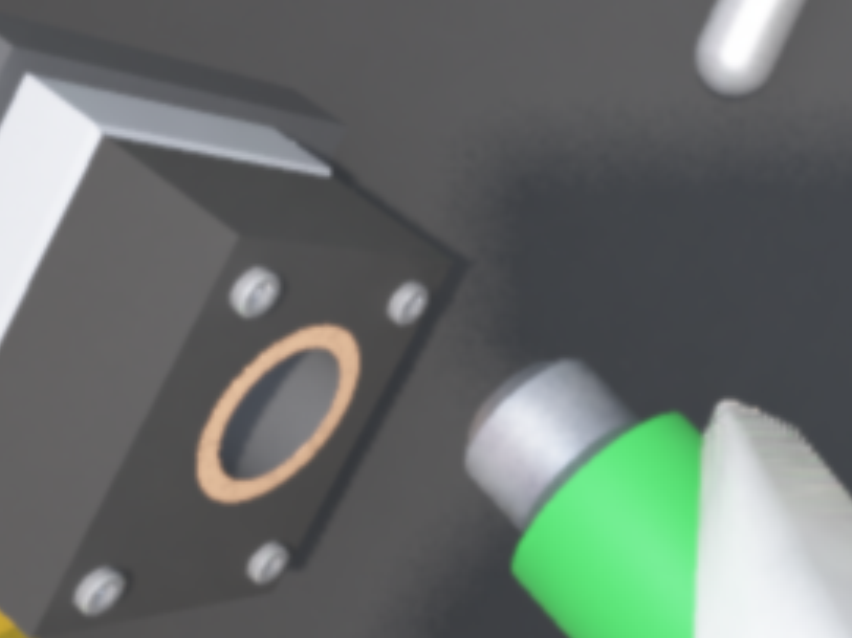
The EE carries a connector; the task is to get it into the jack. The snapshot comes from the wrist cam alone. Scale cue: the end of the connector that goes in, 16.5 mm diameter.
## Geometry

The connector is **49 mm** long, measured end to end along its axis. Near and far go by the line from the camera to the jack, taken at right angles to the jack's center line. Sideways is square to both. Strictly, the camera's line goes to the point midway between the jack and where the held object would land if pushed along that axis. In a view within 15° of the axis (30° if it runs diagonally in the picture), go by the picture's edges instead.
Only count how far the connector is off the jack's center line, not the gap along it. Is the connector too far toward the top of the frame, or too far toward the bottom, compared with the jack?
Too far toward the top
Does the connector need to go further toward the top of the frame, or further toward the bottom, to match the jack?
Further toward the bottom
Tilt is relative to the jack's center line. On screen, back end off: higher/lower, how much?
Lower, 10°
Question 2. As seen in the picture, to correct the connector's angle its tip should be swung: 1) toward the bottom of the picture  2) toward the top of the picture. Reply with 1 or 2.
1
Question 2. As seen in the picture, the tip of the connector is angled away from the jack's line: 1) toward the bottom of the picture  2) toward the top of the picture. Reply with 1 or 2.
2
